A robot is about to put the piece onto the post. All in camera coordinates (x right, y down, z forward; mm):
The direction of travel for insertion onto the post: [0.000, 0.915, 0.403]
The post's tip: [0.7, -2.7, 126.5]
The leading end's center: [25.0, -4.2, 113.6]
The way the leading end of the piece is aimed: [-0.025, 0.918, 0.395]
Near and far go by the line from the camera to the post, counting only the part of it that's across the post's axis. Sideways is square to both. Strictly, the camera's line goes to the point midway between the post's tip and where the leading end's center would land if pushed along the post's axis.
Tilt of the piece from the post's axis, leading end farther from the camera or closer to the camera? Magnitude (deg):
Closer, 1°
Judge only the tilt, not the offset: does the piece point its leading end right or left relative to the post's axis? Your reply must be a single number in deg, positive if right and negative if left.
-1
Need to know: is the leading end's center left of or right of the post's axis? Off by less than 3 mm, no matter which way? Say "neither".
Right
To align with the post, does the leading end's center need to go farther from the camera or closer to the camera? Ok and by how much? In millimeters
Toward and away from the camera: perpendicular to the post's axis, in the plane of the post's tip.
Farther, 8.3 mm
